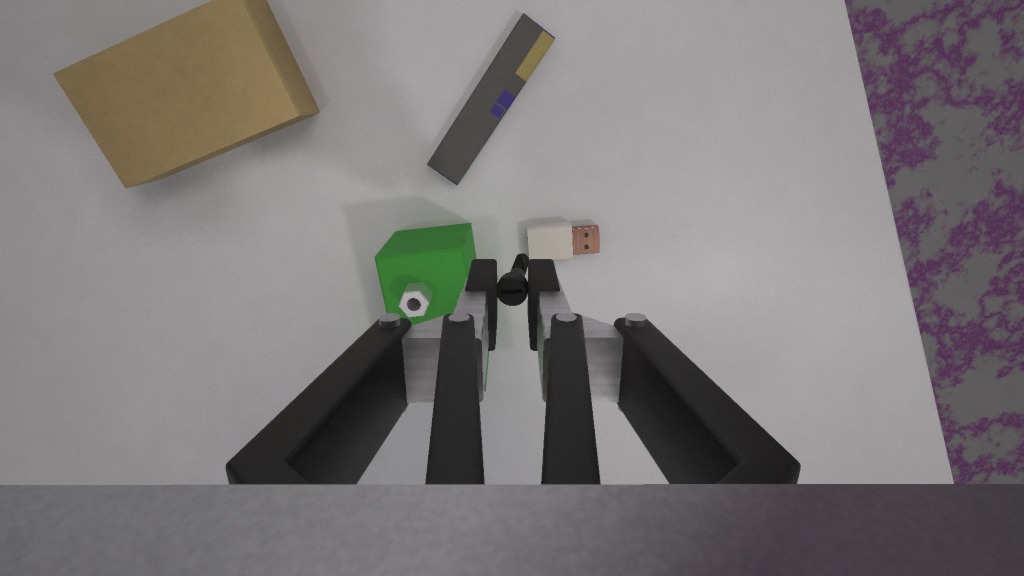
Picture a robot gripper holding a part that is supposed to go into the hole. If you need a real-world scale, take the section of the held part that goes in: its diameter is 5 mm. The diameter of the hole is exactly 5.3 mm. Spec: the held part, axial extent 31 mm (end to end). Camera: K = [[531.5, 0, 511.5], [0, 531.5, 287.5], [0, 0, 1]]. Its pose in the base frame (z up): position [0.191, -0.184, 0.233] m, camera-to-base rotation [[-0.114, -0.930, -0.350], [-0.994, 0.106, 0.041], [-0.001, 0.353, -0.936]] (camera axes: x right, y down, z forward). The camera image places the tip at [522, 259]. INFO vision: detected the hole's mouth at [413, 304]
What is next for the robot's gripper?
Tilt the part's back end 7° right and 2° to the near side, pivoting on its tip. Move the part 34.3 mm left and 28.7 mm to the far side. Then slide it straight in.
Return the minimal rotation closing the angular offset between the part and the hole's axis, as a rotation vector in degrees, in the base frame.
[7, 0, 0]
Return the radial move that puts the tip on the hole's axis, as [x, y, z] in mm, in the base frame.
[-14.8, 42.2, 0.0]
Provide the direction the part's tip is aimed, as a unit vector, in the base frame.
[-0.01, -0.12, -0.99]
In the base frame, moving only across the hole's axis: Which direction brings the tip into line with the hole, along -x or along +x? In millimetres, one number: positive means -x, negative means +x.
14.8
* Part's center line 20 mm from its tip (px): [515, 279]
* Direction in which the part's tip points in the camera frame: [0.12, -0.36, 0.93]
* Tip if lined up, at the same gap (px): [410, 310]
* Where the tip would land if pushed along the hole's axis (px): [522, 254]
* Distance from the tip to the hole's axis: 44.7 mm
